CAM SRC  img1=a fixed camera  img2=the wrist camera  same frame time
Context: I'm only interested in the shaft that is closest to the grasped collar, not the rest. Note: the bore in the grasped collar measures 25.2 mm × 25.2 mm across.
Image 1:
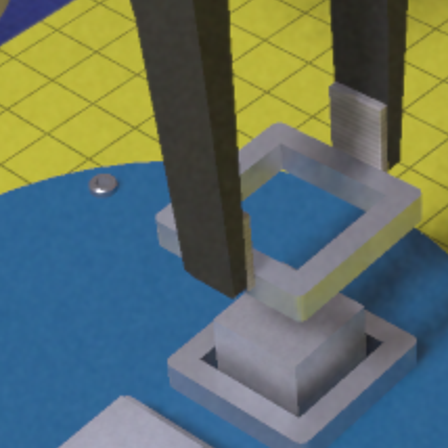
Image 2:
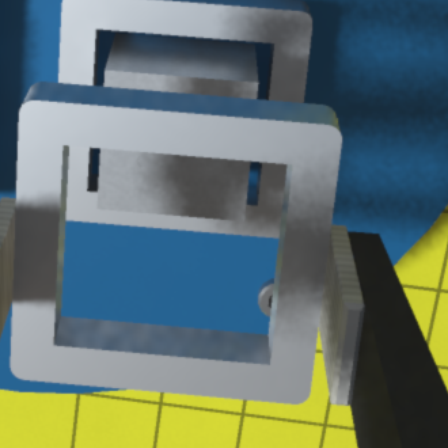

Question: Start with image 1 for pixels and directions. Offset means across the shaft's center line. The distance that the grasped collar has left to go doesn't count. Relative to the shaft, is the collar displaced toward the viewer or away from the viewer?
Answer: Toward the viewer

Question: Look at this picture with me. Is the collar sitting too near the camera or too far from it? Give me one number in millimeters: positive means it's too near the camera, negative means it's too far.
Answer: +0.8 mm

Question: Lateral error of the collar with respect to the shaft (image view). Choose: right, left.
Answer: Right

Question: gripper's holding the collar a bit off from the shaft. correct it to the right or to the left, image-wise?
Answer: to the left

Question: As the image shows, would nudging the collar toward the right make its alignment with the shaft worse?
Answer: Yes
